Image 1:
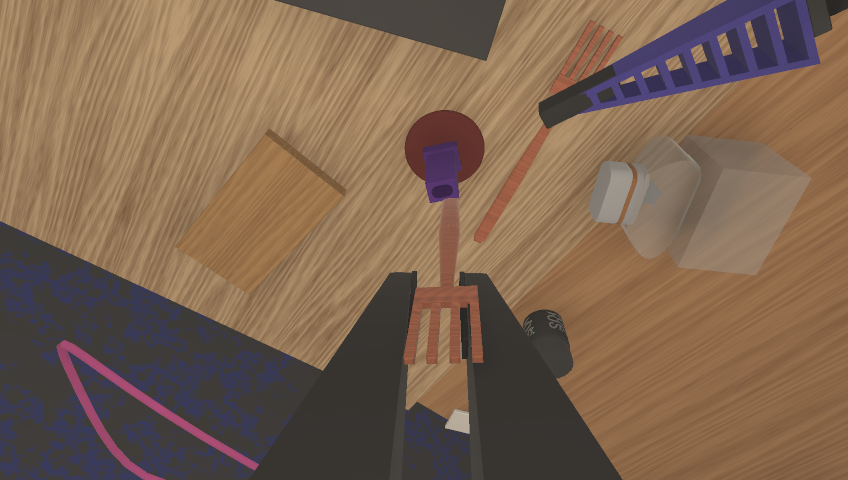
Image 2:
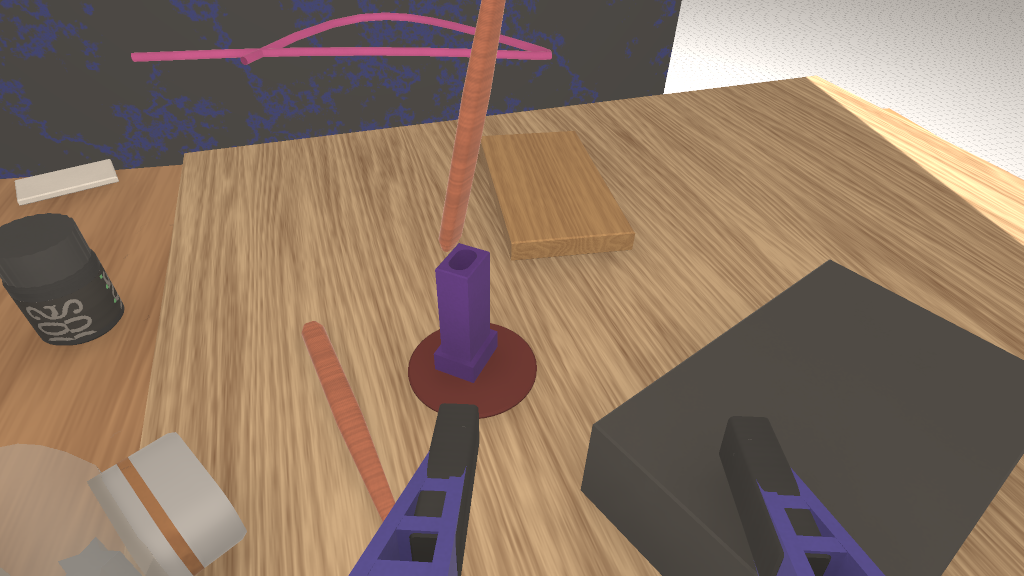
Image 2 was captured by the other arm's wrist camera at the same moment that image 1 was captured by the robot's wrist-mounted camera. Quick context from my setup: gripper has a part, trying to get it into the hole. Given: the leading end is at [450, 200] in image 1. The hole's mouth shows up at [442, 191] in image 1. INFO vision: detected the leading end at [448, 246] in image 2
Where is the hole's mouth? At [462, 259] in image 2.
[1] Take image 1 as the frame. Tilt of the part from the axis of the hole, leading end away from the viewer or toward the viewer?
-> Away

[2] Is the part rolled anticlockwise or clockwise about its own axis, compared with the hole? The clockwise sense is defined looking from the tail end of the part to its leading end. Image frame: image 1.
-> Clockwise
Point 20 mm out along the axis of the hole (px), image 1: [442, 211]
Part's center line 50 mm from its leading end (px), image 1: [449, 235]
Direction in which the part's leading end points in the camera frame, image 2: [-0.22, 0.67, 0.71]
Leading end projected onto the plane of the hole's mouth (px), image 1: [450, 194]
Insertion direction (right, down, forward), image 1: [0.03, -0.54, 0.84]

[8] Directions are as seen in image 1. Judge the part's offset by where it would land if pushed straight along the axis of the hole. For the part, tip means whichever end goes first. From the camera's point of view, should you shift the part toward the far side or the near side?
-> The near side

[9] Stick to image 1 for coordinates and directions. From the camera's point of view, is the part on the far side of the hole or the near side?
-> The far side
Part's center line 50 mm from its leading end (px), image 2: [477, 90]
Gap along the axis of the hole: 6.4 mm
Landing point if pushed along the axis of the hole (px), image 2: [449, 264]
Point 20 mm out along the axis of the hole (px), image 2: [460, 203]

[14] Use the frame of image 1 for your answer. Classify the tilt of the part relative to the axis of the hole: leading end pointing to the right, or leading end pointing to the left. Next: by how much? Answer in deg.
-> Right, 1°

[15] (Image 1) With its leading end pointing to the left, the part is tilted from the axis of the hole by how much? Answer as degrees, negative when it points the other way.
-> -1
